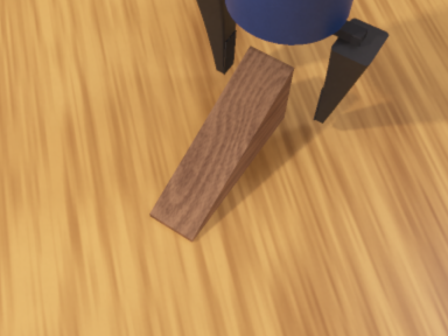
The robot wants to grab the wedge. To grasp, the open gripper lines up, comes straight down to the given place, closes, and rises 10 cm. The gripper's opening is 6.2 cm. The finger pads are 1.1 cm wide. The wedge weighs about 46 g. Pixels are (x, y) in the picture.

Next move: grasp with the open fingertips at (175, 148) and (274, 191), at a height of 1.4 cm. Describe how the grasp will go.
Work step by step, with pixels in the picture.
Way in: clear.
The fingers overlap it by 1.1 cm from their tips.
Width at the pads: 2.8 cm
Once gripped, the pads press on it head-on.
Weight: about 46 g
Center of mass: (235, 131), 2.5 cm horizontally from the middle of where it's gripped
The pads can hold that.
Answer: It's held firmly, and lifts cleanly.
